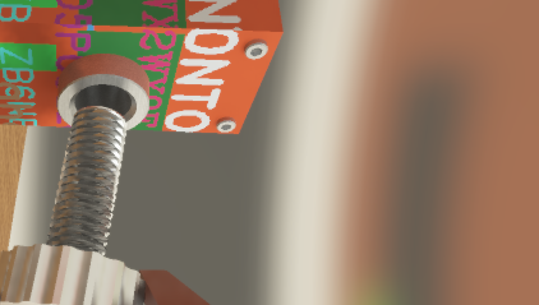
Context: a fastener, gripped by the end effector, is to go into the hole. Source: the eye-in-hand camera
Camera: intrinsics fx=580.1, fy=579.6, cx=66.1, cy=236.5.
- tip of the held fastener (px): [100, 121]
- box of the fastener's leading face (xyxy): [75, 105, 125, 136]
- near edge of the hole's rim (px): [103, 88]
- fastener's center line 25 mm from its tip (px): [85, 198]
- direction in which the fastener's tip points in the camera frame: [0.18, -0.90, 0.39]
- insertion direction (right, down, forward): [0.05, -0.89, 0.45]
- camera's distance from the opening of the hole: 17.3 cm
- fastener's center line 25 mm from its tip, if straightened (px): [98, 197]
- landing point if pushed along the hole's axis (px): [100, 105]

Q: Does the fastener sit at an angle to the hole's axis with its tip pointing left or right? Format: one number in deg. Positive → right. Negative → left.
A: 8

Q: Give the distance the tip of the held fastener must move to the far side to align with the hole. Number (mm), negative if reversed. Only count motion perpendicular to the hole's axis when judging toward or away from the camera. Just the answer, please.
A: 1

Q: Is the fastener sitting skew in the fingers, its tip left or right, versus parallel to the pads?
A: right

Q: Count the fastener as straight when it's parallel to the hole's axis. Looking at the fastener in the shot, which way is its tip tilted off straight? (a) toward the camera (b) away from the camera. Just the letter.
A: a

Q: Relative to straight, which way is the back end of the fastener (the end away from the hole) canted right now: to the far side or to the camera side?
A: Far side
